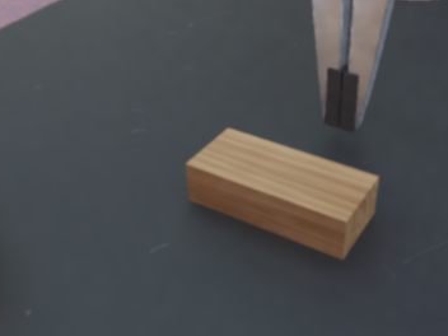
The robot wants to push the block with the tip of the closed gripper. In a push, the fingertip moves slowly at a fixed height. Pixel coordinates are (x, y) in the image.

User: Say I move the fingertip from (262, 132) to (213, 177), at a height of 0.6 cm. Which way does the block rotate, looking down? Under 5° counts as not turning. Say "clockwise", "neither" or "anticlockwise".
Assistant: anticlockwise
